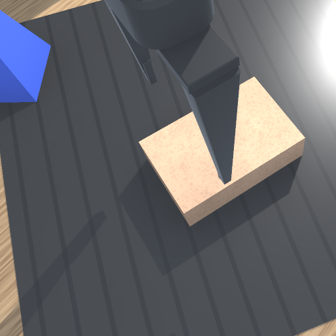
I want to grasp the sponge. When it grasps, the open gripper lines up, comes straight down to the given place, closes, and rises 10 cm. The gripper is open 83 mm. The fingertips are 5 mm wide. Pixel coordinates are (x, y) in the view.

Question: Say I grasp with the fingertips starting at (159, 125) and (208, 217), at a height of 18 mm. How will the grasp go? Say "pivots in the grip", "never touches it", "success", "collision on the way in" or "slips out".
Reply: success
